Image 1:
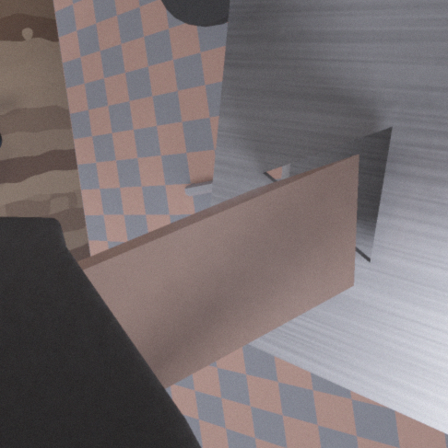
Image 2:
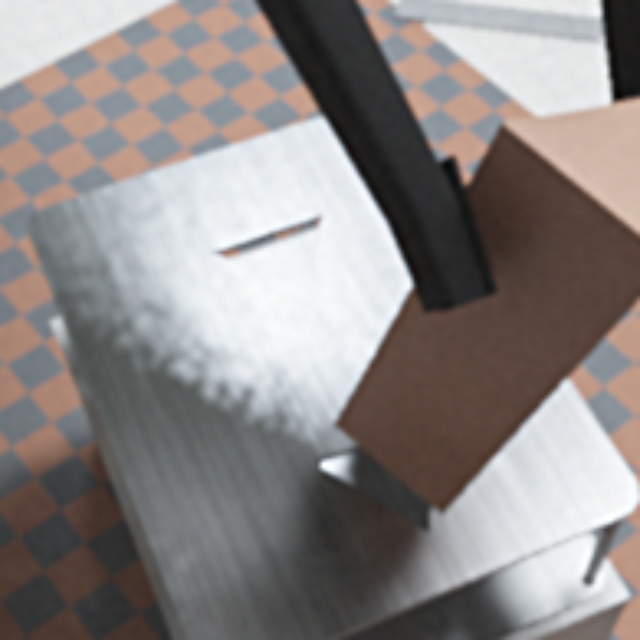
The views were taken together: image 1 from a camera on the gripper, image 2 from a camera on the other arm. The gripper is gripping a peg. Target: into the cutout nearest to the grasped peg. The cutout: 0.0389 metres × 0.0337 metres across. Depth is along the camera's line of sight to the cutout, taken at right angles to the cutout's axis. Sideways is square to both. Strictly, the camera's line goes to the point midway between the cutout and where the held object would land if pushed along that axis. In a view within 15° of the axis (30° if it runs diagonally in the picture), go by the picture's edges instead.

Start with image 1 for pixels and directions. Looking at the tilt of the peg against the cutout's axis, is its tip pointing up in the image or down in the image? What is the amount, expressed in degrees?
up, 3 degrees
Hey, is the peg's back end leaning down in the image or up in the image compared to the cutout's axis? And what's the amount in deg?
down, 3 degrees
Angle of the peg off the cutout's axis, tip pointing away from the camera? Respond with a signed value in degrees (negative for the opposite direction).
-17
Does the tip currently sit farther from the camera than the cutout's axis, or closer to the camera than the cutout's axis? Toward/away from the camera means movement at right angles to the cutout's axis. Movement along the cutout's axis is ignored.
farther
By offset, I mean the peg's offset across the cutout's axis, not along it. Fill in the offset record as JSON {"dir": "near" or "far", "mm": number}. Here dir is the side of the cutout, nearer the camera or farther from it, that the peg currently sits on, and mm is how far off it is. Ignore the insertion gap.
{"dir": "far", "mm": 2.8}
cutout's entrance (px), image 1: (337, 187)
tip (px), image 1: (317, 210)
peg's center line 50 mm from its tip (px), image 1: (178, 273)
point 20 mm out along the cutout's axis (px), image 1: (304, 199)
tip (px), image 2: (410, 442)
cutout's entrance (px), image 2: (394, 468)
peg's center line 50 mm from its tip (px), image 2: (475, 353)
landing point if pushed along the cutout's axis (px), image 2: (409, 462)
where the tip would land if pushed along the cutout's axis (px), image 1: (334, 203)
